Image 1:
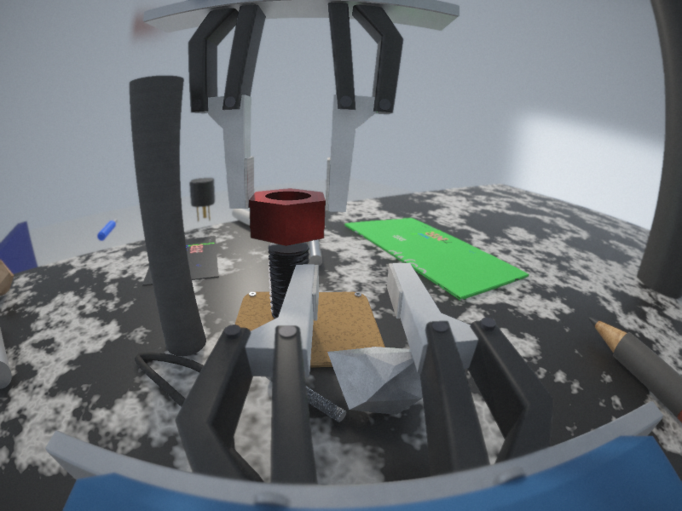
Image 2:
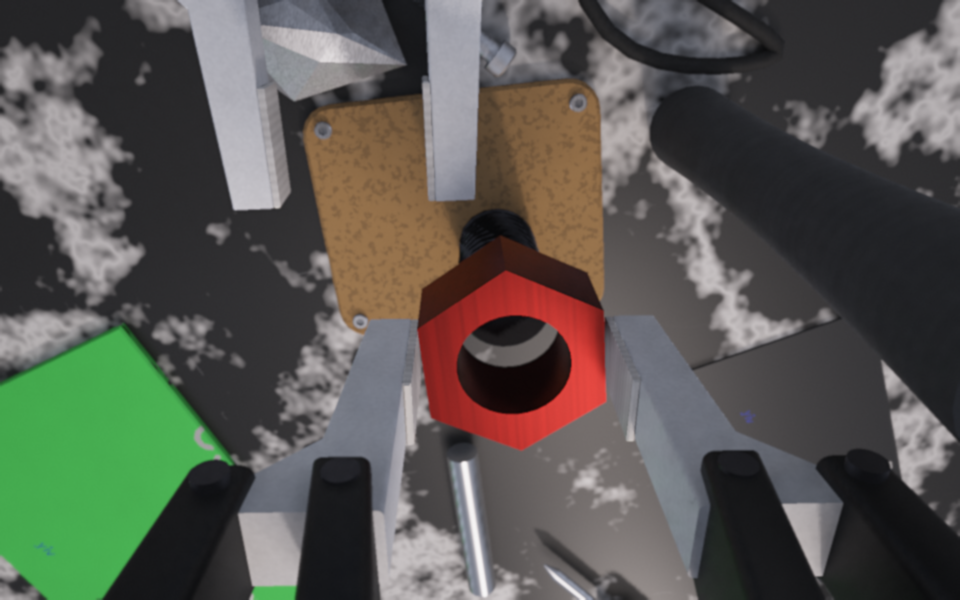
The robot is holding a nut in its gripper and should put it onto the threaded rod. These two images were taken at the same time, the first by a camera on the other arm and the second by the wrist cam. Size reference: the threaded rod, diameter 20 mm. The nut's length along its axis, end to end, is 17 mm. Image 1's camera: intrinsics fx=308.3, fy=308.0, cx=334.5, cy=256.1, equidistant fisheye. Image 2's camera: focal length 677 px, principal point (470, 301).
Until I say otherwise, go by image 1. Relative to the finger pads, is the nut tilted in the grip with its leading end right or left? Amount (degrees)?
0 deg
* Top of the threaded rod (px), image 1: (288, 245)
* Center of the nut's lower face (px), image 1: (288, 231)
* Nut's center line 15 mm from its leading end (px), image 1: (288, 199)
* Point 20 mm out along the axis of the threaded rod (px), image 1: (288, 203)
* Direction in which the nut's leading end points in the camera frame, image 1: [-0.05, 0.92, 0.39]
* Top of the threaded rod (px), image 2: (505, 307)
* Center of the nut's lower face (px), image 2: (507, 322)
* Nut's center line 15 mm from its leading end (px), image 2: (513, 360)
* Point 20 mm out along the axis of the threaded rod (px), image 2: (512, 356)
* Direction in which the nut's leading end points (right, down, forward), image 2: [-0.02, -0.43, 0.90]
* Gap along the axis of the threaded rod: 7 mm
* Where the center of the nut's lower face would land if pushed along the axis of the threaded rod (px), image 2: (505, 307)
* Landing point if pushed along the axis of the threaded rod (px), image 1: (288, 245)
